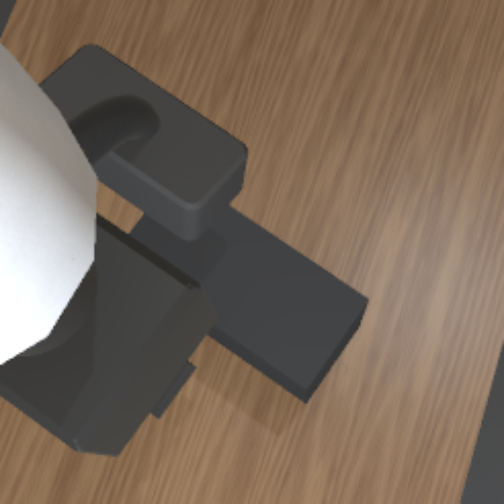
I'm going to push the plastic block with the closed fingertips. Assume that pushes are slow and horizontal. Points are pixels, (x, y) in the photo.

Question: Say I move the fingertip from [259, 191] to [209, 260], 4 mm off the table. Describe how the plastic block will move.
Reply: It slides, and turns counterclockwise by about 15° (seen from above).
